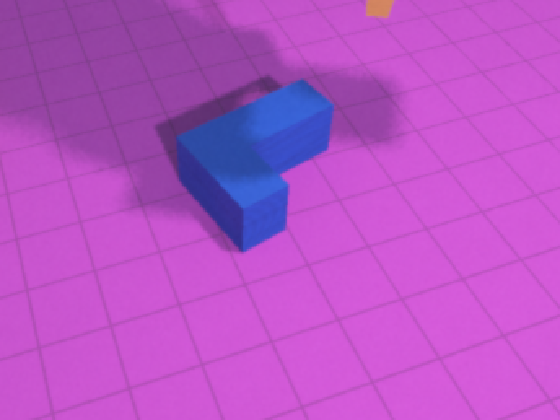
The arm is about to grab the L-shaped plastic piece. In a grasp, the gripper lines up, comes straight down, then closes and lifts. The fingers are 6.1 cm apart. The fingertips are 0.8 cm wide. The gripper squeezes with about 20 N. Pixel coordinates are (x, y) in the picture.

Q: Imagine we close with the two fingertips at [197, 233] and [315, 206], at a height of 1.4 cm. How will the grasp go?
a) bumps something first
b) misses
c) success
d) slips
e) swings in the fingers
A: c
